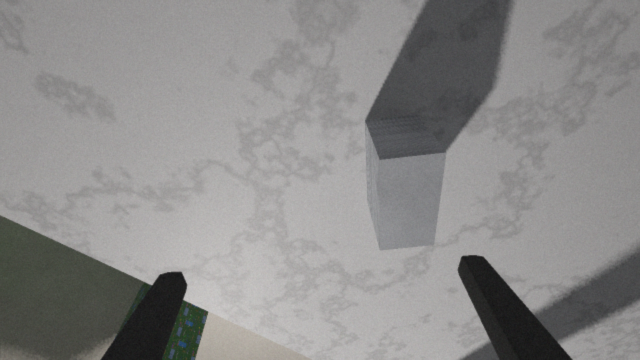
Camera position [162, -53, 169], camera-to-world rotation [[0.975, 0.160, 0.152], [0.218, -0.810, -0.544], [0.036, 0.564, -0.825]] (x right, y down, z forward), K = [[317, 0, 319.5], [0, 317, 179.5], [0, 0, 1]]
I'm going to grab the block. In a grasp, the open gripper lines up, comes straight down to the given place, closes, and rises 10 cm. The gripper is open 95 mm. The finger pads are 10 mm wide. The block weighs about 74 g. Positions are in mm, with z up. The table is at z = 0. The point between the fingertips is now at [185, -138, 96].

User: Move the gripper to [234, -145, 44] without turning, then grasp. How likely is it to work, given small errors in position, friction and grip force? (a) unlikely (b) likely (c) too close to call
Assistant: c
